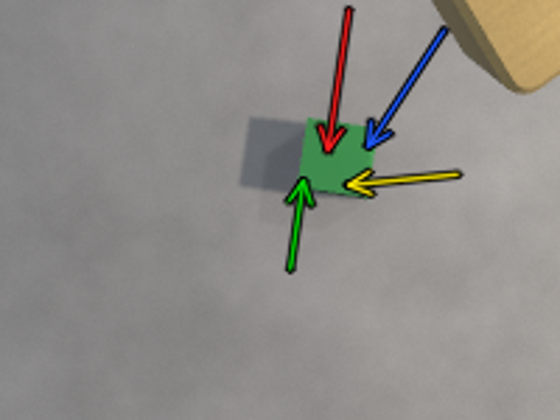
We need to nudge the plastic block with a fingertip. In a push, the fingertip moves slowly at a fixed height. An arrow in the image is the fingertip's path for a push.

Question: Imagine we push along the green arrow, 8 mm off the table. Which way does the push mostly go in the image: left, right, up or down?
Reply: up

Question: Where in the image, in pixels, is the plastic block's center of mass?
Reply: (338, 159)

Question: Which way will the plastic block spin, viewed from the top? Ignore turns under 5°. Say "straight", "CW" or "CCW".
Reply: CW
